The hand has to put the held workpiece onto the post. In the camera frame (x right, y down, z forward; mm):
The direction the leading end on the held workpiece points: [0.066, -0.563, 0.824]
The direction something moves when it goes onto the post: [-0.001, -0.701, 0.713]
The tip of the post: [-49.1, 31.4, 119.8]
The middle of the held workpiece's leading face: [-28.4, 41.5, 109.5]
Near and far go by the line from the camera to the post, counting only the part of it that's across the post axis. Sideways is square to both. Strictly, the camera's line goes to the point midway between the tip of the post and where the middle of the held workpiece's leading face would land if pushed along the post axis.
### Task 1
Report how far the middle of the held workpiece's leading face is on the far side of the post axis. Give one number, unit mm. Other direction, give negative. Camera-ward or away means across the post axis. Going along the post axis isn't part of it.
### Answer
-7.1

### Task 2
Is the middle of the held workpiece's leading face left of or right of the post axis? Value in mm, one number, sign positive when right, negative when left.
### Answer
19.5

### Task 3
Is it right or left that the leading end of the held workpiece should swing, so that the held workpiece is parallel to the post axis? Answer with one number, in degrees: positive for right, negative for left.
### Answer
-7.1

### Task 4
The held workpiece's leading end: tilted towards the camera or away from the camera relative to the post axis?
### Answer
away
